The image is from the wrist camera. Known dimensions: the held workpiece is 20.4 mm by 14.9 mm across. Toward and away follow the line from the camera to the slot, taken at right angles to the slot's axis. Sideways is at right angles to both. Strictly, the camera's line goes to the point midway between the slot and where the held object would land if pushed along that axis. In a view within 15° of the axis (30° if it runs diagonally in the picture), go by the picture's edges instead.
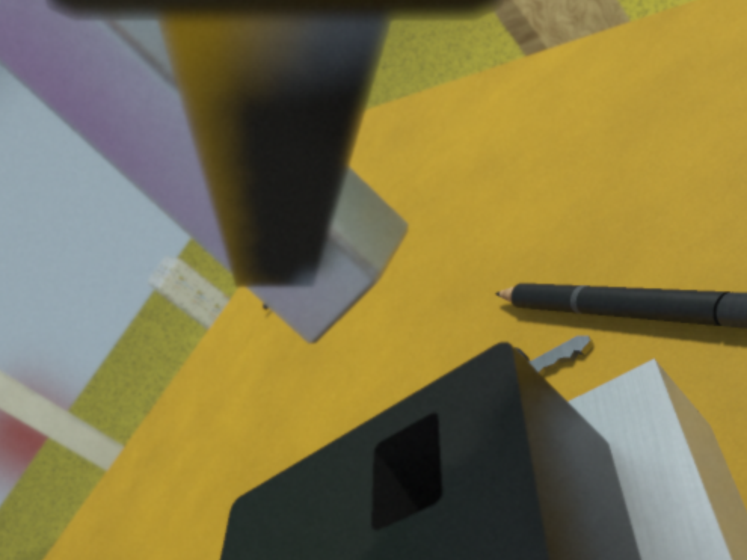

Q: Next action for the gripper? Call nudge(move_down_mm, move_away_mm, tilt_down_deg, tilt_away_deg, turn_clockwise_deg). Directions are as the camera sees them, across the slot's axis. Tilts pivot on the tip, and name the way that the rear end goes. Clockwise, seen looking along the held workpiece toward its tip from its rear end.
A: nudge(18.0, 9.5, 2, -19, 0)
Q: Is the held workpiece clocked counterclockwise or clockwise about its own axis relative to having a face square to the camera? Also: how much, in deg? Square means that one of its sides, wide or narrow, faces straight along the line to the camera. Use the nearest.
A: Clockwise, 26.1 deg
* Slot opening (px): (405, 470)
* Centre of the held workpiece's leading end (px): (363, 285)
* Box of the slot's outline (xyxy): [370, 409, 443, 533]
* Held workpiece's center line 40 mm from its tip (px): (143, 79)
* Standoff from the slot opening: 34 mm
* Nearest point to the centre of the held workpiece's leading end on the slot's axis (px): (266, 364)
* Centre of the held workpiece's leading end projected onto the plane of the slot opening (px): (502, 413)
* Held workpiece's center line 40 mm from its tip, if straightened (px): (128, 70)
